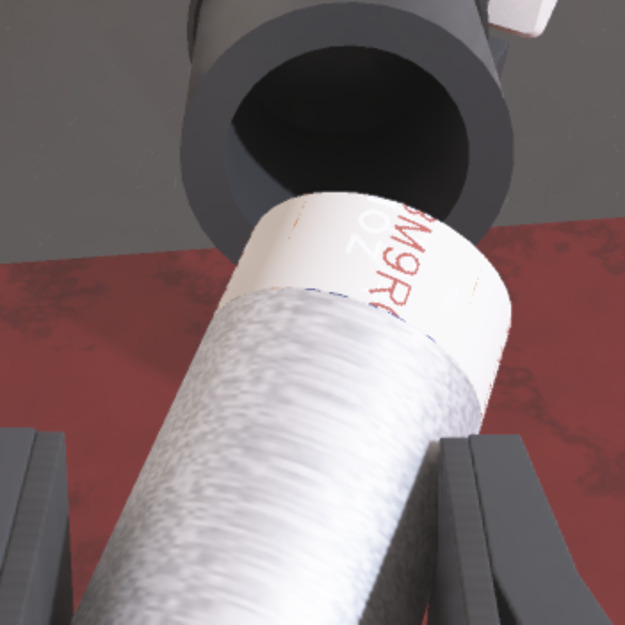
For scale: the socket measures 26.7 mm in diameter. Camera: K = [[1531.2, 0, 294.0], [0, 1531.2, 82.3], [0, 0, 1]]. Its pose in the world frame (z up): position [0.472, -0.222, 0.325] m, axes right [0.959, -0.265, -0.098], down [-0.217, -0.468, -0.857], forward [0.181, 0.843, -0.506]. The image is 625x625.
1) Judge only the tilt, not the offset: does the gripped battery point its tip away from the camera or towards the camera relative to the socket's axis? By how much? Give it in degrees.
towards, 20°
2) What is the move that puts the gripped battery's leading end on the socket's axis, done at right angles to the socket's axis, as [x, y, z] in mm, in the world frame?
[-2.0, 0.7, 1.8]
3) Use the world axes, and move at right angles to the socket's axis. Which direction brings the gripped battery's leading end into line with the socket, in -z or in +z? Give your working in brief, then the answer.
Move right ≈ -2.1 mm, along [0.97, -0.25, 0.00]
Move away from the camera ≈ -1.8 mm, along [-0.03, -0.12, -0.99]
z: -2.1 × 0.0 + -1.8 × -0.99 = 1.8 mm
=> +z
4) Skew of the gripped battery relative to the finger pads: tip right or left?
right
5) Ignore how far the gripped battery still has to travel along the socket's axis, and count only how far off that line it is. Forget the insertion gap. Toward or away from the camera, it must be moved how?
Toward the camera
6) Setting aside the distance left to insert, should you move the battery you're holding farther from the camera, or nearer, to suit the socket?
Nearer
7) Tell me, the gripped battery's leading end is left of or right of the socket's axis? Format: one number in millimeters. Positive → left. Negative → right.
-2.1
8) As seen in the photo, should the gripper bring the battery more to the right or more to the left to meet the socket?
It should bring it more to the left.
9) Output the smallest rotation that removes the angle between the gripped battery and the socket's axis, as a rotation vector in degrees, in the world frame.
[-17, 7, 21]
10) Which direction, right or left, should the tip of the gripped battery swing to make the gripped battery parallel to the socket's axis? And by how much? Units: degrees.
left, 21°
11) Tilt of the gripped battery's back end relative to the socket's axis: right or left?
left
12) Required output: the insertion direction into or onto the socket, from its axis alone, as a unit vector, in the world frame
[0.25, 0.96, -0.12]
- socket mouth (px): [347, 158]
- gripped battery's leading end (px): [378, 284]
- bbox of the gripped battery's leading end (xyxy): [250, 189, 511, 370]
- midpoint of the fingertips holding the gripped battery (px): [251, 536]
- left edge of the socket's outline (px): [225, 169]
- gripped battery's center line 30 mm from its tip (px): [273, 560]
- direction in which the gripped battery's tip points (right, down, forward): [0.32, -0.67, 0.67]
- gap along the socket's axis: 23.7 mm
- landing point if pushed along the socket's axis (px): [367, 171]
